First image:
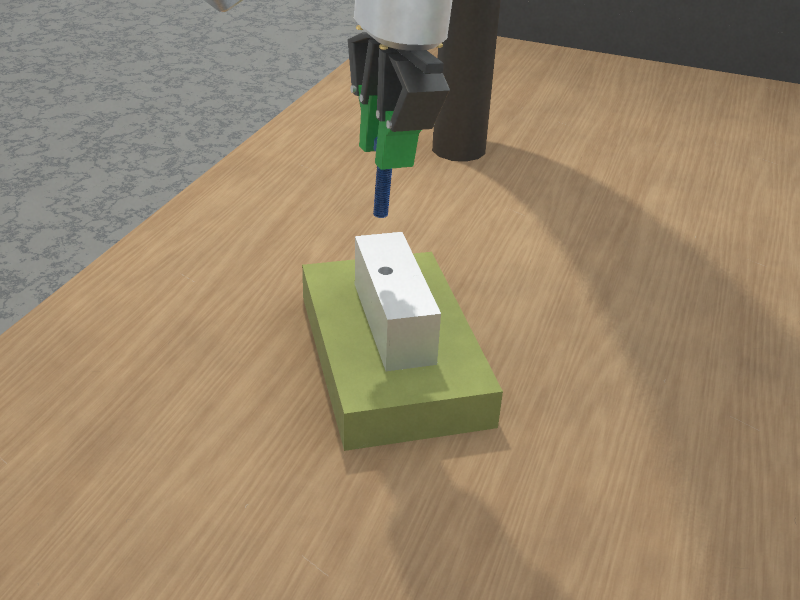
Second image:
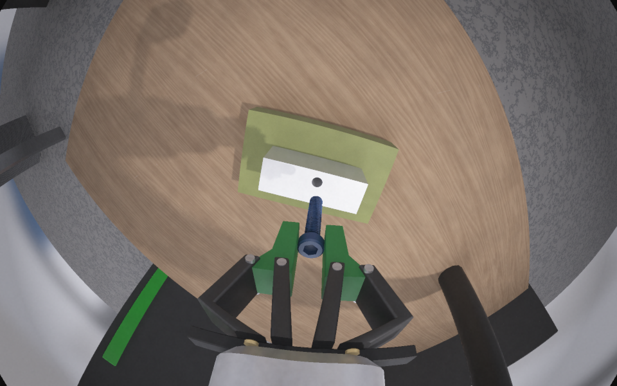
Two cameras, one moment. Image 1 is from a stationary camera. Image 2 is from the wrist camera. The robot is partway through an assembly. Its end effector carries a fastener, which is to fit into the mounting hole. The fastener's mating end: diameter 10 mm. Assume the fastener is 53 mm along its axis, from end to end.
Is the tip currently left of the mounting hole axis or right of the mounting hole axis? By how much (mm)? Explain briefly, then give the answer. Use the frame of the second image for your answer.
Tip at (316, 201), mounting hole at (317, 182)
Gap along the axis ≈ 44.5 mm
Pushed straight in, it lands at (317, 177)
Its miss has a component of 0.3 px right
Scale that way ≈ 1.06 px/mm
Offset = 0.3 / 1.06 = 0.3 mm
Answer: Right, 0.3 mm

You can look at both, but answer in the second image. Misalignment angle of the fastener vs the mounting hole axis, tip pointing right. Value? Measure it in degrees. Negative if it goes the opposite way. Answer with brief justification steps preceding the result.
Tip at (316, 201)
50 mm back along its center line: (310, 246)
If it were straight, that would be at (313, 243)
The difference has a component of 2.0 px left
At about 1.74 px/mm, that's 2.0 / 1.74 = 1.1 mm
Its rear end leans asin(1.1 / 50) = 1° that way, so its tip points right
Answer: 1

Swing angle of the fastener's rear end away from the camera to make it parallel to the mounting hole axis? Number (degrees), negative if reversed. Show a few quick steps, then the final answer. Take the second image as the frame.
If it were straight, the fastener would be seen about 29° from end-on
It's seen about 32° from end-on
Its rear end leans 32 - 29 = 3° away from the camera, so its tip points toward the camera
Answer: -3

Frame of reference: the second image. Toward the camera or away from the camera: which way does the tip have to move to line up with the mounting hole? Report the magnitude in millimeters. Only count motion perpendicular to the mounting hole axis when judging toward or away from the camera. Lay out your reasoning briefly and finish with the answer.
The second image: tip at (316, 201), mounting hole at (317, 182)
The first image: tip at (380, 214), mounting hole at (385, 270)
Let g be the gap along the axis, d the offset away from the second image's camera, and s the offset to the right in the second image
s ≈ 0.3 mm
In the second image it looks 14.1 mm out along the axis: 0.42 g + 0.91 d = 14.1
In the first image it looks 36.2 mm out along the axis: 0.83 g + 0.23 d + 0.5 s = 36.2
Solving: g = 44.9 mm, d = -5.2 mm
Answer: Away, 5.2 mm

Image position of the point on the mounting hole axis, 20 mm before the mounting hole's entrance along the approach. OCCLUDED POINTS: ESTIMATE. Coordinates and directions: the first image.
(386, 245)

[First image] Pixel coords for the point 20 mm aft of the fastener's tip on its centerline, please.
(382, 187)

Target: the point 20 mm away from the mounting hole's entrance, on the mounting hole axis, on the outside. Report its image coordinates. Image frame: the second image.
(316, 191)

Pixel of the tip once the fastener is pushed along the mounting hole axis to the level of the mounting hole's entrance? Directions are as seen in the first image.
(379, 272)

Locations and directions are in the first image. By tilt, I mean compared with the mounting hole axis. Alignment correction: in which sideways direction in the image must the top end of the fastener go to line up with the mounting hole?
Left

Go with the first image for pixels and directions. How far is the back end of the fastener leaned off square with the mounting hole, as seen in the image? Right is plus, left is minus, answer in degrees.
3°

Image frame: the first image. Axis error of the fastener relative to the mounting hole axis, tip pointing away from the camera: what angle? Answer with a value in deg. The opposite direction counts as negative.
0
